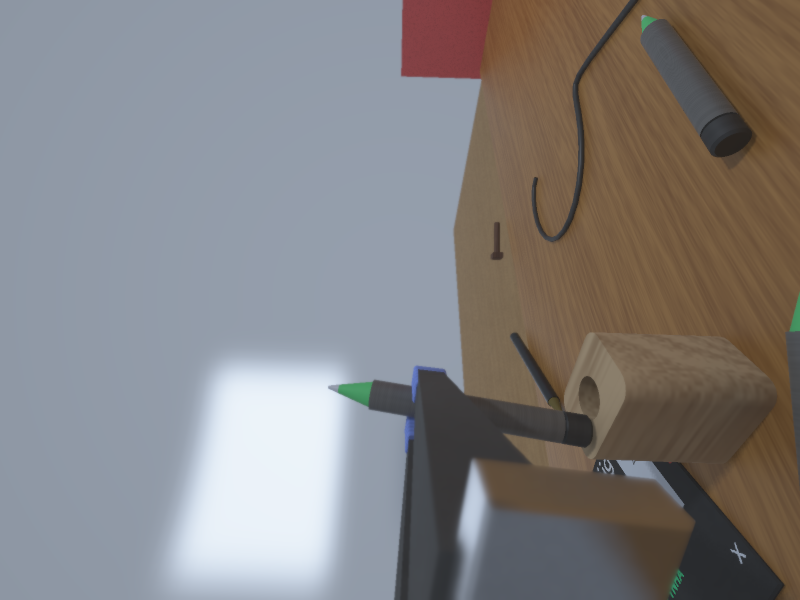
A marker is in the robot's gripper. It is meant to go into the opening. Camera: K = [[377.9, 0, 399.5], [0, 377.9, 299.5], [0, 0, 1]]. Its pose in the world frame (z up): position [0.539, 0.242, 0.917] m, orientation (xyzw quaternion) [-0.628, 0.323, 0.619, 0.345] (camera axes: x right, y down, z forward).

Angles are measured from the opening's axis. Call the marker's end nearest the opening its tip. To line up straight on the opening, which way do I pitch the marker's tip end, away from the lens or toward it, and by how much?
Away from the lens, 4°
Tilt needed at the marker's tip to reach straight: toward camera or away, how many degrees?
Away, 4°
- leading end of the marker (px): (587, 431)
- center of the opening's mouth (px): (588, 397)
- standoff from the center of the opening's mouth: 1 mm
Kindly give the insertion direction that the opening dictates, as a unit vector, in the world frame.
[0.00, 0.00, -1.00]
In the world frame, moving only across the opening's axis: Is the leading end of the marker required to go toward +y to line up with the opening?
yes
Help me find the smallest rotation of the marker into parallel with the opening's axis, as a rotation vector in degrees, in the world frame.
[8, -2, 0]
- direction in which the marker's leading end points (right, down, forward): [0.98, 0.14, -0.11]
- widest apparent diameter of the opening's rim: 44 px
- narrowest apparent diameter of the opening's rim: 21 px
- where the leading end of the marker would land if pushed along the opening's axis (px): (590, 431)
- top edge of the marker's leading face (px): (588, 418)
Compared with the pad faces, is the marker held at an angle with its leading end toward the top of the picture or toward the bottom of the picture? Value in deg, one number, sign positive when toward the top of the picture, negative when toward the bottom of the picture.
1
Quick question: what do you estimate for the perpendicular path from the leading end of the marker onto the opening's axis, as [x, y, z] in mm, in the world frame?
[8.7, 8.0, 0.0]
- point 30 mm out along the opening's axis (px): (506, 394)
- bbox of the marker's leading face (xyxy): [582, 418, 593, 445]
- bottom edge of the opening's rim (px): (590, 420)
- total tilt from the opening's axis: 9°
